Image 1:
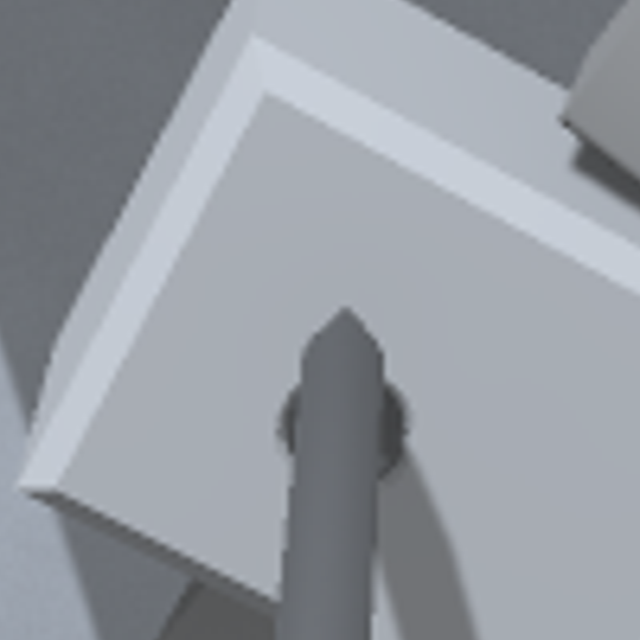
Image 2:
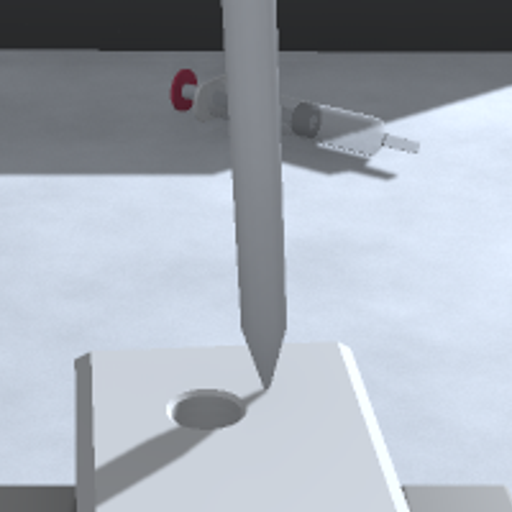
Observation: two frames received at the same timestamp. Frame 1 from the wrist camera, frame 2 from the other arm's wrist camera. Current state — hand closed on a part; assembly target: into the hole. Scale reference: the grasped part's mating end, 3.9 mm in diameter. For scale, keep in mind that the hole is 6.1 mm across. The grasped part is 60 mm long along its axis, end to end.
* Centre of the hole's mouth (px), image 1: [346, 434]
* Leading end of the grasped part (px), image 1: [346, 313]
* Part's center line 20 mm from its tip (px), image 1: [333, 499]
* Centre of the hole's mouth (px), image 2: [206, 408]
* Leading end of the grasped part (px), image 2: [266, 387]
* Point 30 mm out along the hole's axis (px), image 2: [200, 29]
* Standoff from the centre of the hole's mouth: 0.2 mm
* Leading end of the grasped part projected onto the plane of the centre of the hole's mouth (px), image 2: [266, 389]
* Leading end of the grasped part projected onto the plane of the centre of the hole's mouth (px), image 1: [346, 312]

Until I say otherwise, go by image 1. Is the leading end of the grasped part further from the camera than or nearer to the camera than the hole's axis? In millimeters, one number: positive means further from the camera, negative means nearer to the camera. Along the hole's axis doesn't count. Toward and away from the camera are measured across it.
-6.2

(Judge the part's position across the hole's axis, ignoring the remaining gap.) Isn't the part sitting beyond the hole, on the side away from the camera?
No

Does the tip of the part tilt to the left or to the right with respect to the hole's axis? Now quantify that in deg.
0°

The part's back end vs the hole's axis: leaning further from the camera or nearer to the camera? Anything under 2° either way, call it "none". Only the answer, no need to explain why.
Further

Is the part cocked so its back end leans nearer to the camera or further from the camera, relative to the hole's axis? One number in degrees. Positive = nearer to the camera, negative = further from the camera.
-4

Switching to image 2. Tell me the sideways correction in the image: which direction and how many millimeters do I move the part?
Left, 5.1 mm

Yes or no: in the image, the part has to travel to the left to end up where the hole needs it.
Yes

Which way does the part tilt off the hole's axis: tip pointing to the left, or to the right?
Right

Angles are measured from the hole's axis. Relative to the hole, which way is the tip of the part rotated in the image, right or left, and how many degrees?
Right, 3 degrees
